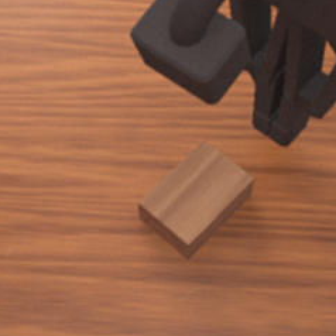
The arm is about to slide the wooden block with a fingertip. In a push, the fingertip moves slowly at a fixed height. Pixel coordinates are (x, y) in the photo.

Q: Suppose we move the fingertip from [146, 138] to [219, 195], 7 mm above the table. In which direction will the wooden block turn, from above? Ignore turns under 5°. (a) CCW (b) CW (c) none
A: b
